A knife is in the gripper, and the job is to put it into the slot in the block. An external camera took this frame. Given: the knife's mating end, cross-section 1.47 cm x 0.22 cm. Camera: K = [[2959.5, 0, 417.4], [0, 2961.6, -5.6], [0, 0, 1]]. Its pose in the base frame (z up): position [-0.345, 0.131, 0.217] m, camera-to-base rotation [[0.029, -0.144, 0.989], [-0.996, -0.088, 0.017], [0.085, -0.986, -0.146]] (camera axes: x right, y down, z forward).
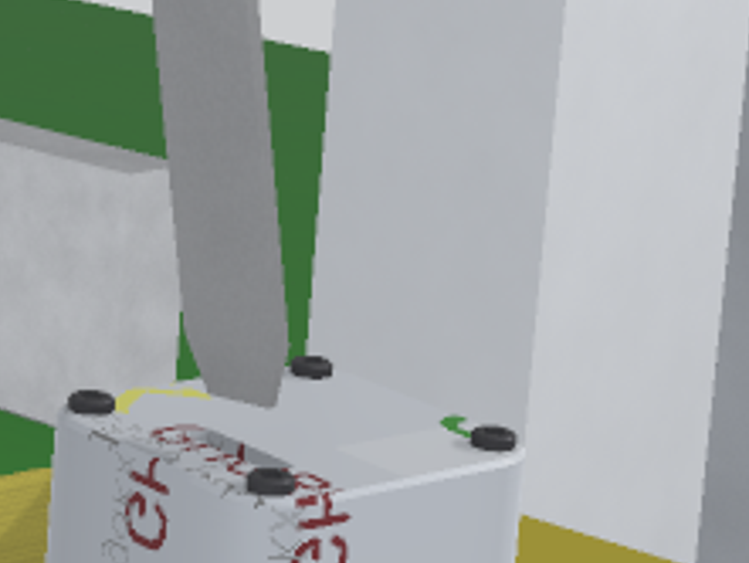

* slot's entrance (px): (237, 449)
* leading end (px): (241, 400)
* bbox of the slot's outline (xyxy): [180, 428, 296, 471]
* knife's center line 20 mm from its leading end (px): (227, 244)
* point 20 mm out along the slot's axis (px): (250, 289)
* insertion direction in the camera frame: [-0.08, 0.99, 0.15]
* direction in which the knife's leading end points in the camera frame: [0.07, 0.96, 0.26]
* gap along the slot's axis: 6.2 mm
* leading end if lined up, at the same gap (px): (241, 399)
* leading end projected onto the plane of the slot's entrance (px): (238, 449)
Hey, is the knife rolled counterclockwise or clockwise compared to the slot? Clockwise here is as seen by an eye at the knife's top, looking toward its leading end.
counterclockwise
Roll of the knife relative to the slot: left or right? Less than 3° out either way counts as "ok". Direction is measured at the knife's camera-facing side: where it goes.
right
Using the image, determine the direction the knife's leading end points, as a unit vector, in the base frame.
[0.12, -0.15, -0.98]
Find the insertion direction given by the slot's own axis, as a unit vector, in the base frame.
[0.00, 0.00, -1.00]
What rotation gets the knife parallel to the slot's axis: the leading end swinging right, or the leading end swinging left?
left
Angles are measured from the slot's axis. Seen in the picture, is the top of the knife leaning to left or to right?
left
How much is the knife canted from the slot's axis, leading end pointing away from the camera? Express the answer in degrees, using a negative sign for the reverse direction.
7
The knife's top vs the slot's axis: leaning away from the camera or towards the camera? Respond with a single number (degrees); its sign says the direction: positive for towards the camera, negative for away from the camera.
7
